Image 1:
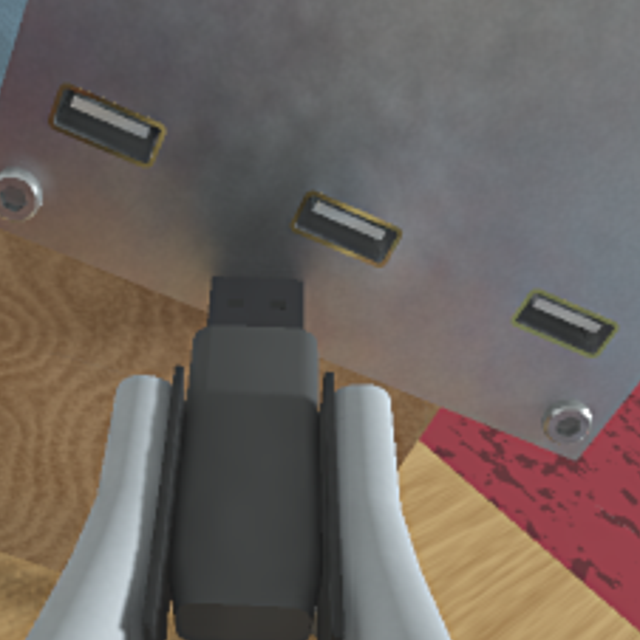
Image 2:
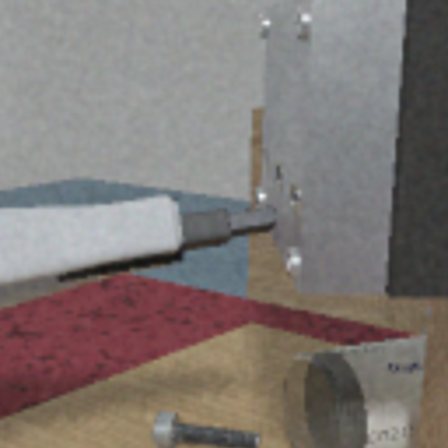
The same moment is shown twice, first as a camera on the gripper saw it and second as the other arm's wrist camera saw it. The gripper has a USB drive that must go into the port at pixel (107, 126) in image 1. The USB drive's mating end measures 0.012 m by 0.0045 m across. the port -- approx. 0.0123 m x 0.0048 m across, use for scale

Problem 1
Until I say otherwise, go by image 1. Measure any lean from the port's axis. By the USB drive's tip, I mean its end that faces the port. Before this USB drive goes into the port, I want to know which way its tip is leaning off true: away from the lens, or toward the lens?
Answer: Toward the lens
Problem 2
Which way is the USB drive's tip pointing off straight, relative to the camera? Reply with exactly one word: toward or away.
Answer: toward
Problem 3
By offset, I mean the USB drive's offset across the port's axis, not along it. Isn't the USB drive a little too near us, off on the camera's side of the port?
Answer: No
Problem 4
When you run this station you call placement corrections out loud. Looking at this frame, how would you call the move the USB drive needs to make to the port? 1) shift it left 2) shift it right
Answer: 1
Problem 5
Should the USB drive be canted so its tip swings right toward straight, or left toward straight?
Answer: Right
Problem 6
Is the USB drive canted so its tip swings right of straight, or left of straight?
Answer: Left
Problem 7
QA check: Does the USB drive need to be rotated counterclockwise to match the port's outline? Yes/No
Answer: No
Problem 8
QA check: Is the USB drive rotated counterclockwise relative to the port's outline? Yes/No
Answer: Yes
